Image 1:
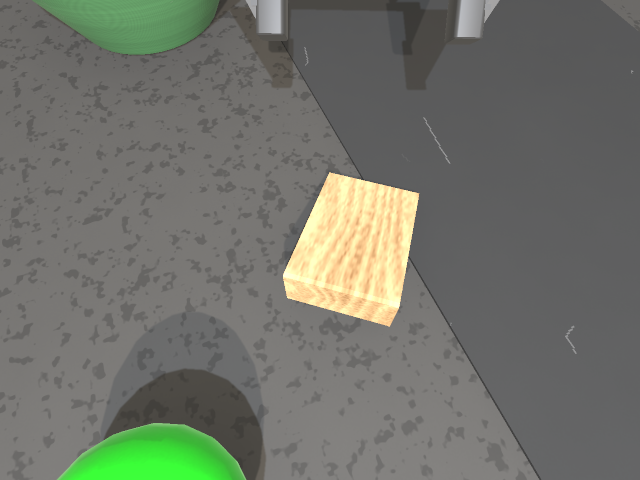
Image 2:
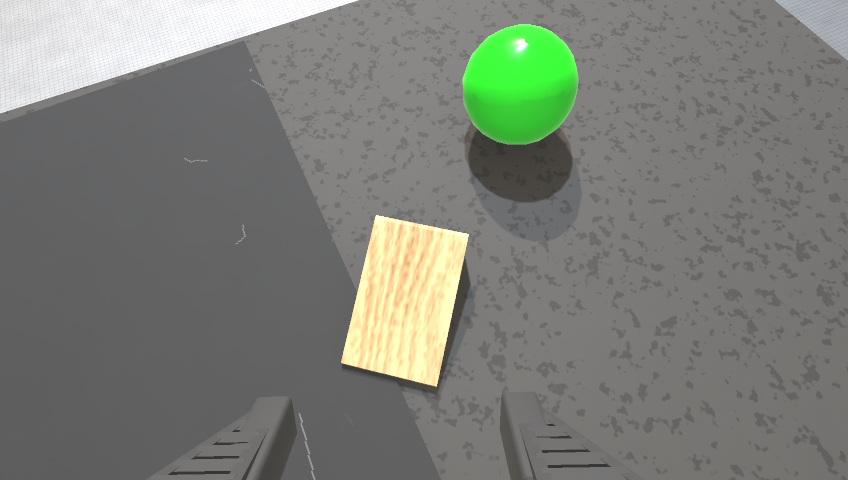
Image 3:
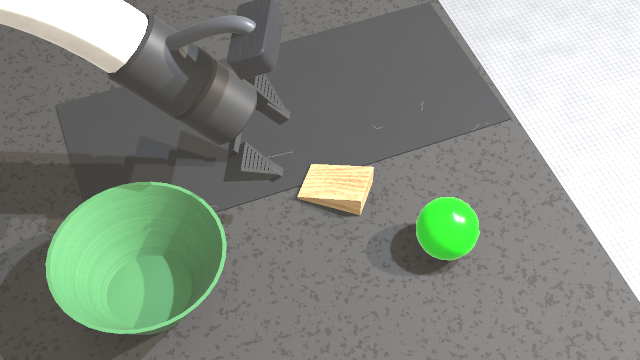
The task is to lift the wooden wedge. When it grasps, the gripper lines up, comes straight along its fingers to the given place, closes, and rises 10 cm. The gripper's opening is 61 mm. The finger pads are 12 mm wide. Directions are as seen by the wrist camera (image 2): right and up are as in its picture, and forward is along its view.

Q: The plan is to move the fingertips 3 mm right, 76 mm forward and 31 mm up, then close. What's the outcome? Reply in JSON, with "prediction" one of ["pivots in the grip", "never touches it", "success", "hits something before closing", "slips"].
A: {"prediction": "success"}
